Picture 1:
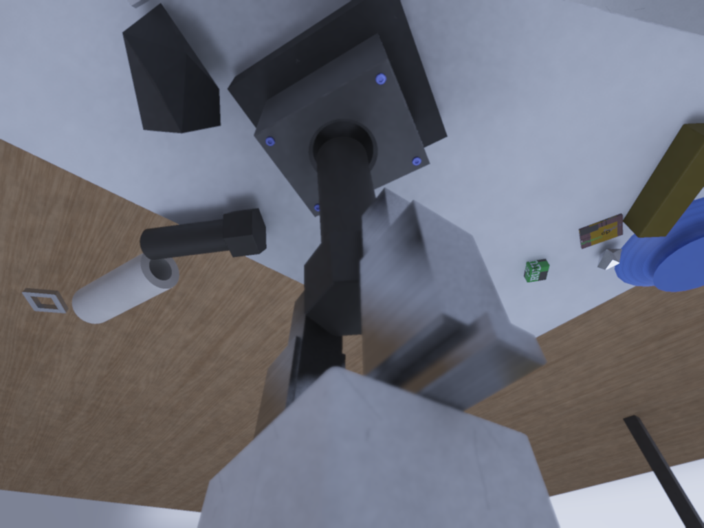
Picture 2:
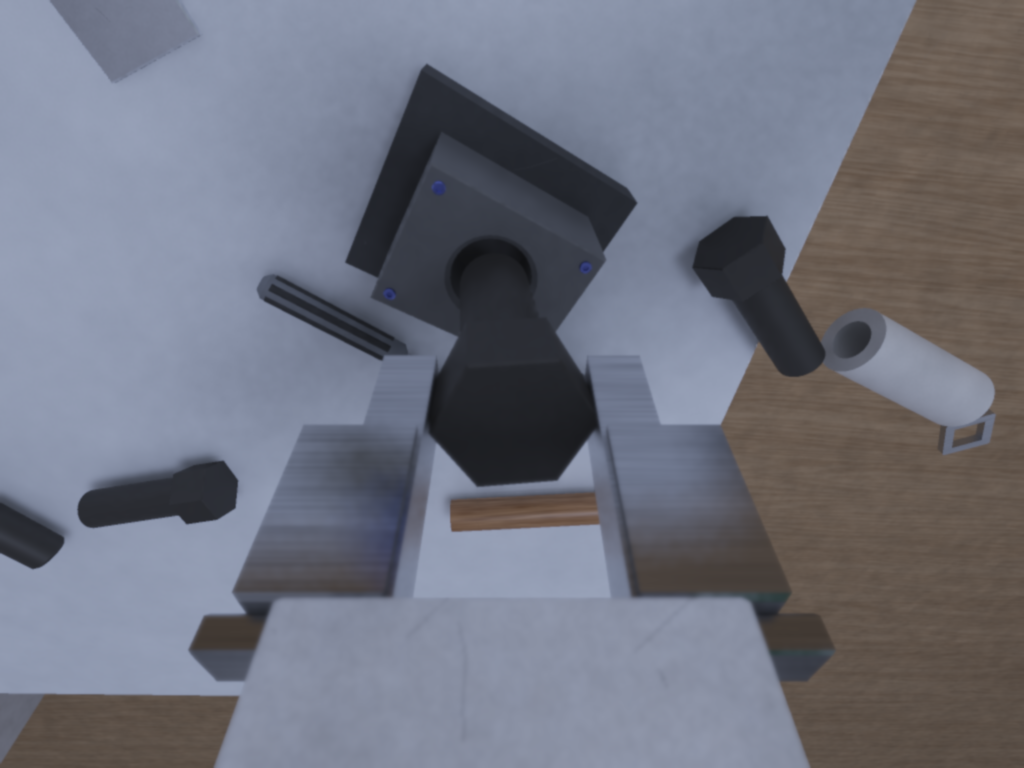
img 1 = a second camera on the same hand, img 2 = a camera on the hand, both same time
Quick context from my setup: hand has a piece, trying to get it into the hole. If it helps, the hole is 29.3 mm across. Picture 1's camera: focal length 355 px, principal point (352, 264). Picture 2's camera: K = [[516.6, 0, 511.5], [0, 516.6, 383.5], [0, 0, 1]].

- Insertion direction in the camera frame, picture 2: [-0.03, -0.60, 0.80]
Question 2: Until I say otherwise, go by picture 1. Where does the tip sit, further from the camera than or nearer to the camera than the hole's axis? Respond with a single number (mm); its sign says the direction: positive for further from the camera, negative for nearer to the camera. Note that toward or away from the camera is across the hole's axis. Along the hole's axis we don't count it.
0.6
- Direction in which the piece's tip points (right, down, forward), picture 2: [-0.08, -0.52, 0.85]
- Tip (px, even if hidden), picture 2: (493, 284)
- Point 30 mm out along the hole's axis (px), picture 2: (491, 323)
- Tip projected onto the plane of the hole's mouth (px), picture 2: (493, 281)
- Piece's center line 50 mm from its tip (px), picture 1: (351, 231)
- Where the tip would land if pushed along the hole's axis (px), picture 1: (341, 154)
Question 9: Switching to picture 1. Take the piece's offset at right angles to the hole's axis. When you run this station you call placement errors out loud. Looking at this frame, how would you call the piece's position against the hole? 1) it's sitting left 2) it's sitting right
1
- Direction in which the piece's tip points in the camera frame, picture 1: [-0.09, -0.76, 0.64]
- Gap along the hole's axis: 2.7 mm
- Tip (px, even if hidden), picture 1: (341, 157)
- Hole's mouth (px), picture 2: (491, 280)
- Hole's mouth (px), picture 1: (343, 153)
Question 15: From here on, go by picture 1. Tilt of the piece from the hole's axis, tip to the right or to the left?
Left
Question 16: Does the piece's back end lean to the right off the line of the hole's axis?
Yes
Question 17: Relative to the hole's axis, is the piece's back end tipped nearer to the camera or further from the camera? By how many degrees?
Further, 5.9 degrees
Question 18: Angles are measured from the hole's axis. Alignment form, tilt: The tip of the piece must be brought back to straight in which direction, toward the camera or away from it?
The tip must be brought back 5.9° away from the camera.
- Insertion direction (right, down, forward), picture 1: [-0.04, -0.70, 0.72]
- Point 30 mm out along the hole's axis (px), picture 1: (344, 187)
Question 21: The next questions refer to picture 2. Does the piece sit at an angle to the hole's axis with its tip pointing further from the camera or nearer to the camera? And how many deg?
Further, 6.1 degrees
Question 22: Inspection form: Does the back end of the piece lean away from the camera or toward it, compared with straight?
The back end leans 6.1° toward the camera.
